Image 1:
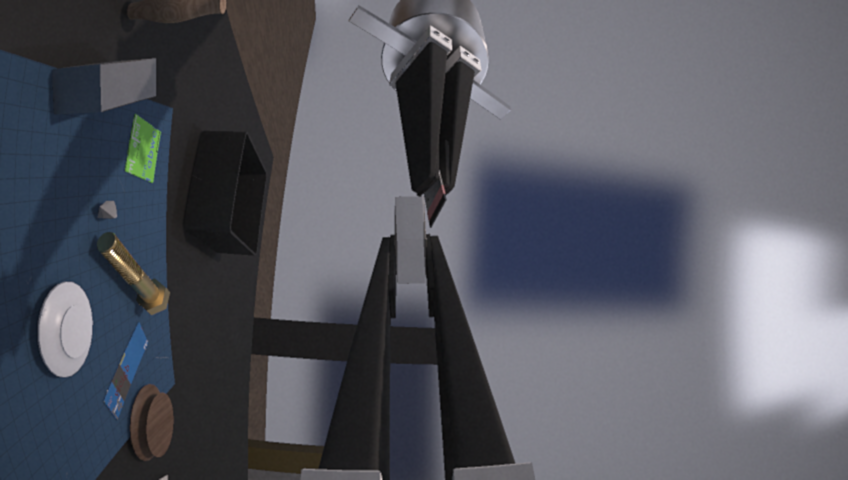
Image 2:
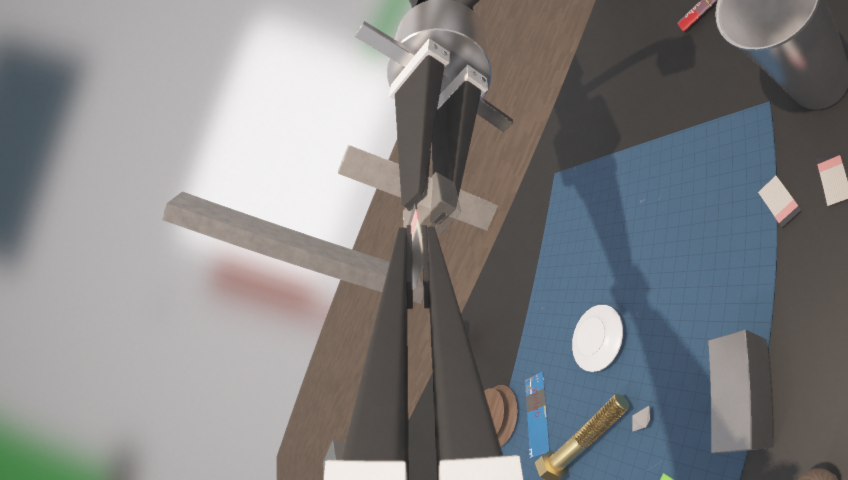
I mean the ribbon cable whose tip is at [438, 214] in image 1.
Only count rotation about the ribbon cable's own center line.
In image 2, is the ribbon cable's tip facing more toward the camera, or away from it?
Away
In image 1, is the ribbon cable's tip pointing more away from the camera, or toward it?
Toward
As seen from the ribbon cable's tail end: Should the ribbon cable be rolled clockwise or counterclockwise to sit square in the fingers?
Counterclockwise
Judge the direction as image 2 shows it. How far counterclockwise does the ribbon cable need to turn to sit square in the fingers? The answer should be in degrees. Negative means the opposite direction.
15
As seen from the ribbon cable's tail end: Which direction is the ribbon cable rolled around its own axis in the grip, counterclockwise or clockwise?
Clockwise
